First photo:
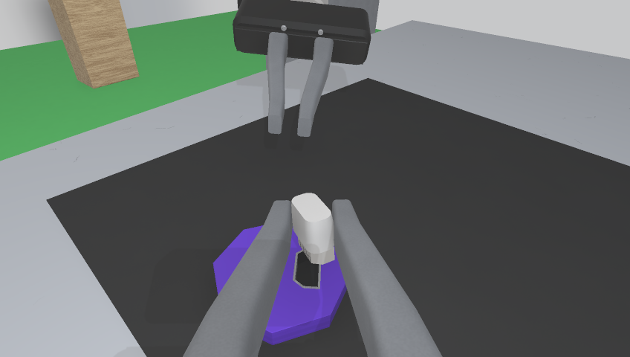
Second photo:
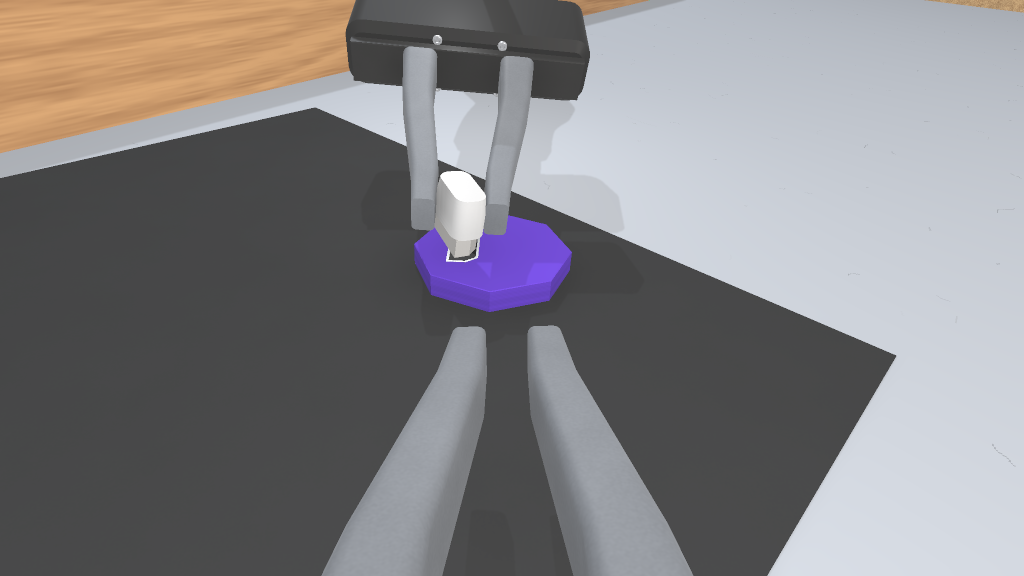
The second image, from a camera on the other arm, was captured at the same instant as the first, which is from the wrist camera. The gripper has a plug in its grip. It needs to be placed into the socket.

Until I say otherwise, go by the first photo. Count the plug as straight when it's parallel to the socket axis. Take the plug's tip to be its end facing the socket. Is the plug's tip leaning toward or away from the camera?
It's leaning toward the camera.
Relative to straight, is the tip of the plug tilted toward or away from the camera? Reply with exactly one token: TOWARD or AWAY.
TOWARD
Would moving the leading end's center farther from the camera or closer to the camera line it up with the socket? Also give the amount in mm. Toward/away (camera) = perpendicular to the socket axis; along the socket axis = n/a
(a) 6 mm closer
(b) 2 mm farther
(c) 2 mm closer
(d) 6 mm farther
a
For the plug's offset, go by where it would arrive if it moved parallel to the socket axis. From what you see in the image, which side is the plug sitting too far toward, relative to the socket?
The right
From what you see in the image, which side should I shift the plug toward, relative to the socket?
The left
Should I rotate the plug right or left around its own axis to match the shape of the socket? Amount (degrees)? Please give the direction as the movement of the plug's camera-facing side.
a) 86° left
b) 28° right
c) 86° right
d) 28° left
d
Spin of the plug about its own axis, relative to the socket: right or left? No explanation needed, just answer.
right
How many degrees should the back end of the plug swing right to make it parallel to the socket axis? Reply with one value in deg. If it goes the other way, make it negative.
6
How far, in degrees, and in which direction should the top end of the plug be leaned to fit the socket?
6° to the right
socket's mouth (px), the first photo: [307, 266]
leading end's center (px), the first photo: [314, 249]
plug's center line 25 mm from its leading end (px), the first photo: [311, 210]
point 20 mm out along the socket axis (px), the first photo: [308, 239]
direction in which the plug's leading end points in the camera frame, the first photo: [0.07, 0.86, 0.50]
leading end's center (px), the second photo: [455, 240]
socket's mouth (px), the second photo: [463, 247]
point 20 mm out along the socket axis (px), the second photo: [464, 207]
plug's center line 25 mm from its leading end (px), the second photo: [462, 191]
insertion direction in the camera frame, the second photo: [-0.05, 0.83, 0.55]
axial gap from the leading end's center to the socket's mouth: 7 mm
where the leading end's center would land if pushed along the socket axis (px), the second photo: [455, 253]
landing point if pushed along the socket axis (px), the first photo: [314, 258]
